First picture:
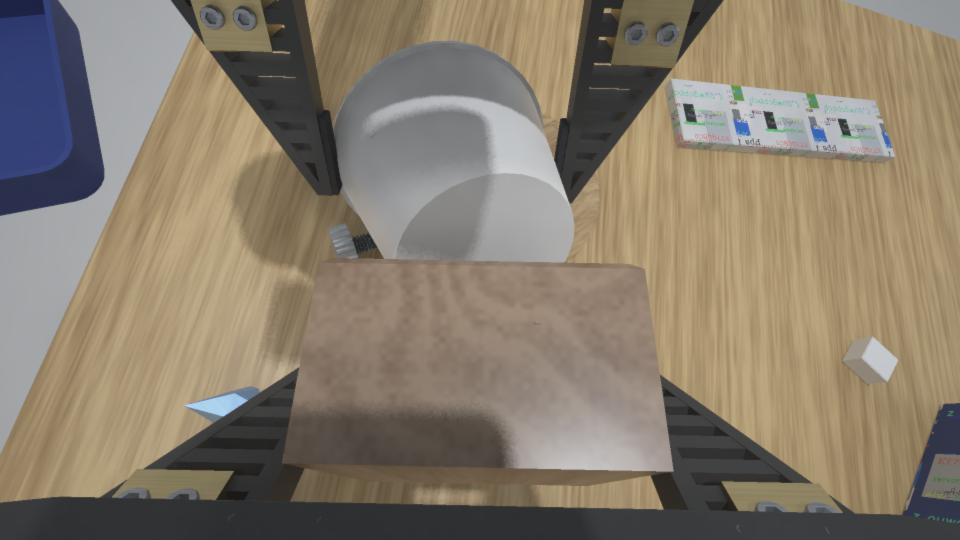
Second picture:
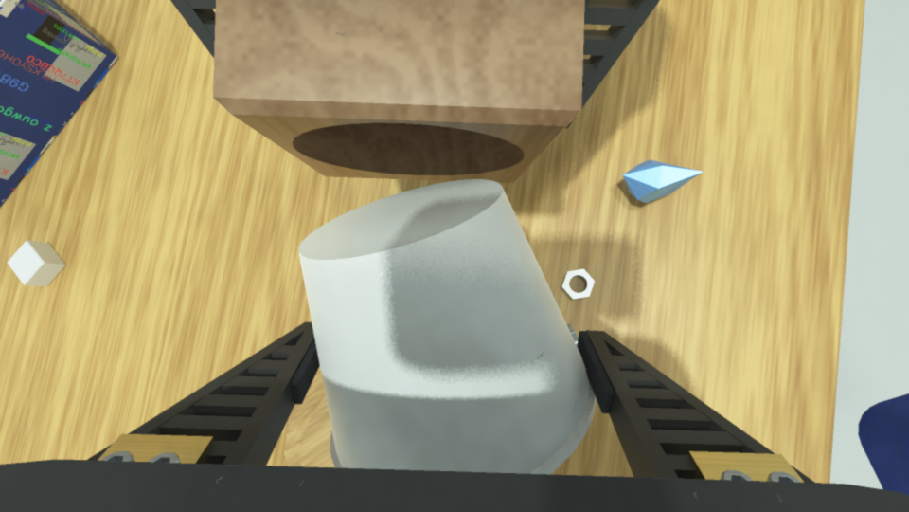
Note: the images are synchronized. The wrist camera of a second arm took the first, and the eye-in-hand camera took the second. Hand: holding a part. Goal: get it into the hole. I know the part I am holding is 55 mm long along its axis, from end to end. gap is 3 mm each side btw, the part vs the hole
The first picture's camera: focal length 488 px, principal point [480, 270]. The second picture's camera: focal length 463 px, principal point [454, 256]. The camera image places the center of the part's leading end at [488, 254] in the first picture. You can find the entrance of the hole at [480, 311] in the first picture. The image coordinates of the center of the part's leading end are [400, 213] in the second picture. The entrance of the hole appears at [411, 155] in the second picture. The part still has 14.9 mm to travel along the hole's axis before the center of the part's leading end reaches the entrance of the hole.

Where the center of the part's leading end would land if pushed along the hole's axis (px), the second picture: [402, 151]
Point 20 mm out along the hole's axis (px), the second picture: [408, 236]
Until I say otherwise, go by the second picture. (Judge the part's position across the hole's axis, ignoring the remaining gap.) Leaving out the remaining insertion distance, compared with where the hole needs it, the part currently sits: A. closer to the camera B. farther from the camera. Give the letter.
A
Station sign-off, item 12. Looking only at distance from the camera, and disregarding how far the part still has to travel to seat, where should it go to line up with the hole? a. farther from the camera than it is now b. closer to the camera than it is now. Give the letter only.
a
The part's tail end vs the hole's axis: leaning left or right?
Right
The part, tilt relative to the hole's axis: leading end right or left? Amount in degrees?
Left, 19°
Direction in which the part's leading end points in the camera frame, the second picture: [-0.26, -0.90, -0.35]
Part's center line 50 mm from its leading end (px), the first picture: [445, 160]
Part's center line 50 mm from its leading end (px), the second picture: [455, 382]
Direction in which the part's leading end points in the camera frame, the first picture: [0.28, 0.66, -0.70]
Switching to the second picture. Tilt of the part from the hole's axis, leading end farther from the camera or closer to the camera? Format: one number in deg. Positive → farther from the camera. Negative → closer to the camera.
-20
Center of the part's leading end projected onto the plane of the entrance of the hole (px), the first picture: [487, 306]
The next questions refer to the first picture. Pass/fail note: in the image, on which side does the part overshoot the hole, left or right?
Right
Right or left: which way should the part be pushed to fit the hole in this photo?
It should be pushed to the left.
